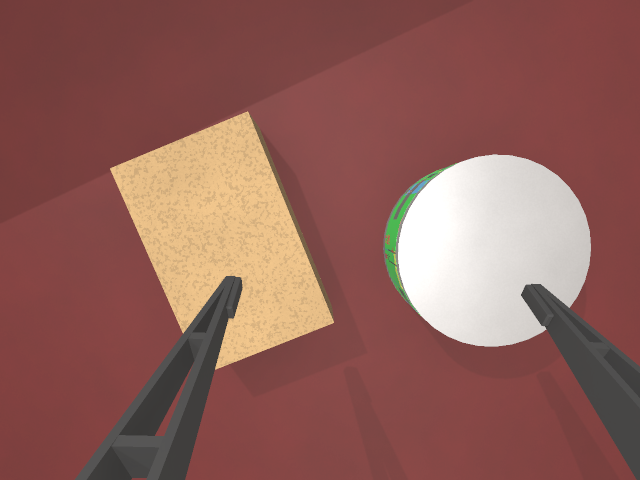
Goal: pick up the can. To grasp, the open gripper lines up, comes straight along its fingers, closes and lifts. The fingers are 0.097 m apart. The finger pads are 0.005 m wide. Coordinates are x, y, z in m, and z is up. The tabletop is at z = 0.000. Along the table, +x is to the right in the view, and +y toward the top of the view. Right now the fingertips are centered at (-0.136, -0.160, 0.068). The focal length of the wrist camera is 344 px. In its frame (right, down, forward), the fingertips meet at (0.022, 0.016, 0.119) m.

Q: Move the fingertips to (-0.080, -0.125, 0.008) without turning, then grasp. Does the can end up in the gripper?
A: Yes.

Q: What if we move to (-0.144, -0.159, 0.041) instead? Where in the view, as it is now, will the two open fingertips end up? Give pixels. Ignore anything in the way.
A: (237, 266) and (466, 272)

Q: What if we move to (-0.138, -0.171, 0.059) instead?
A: (242, 306) and (501, 312)
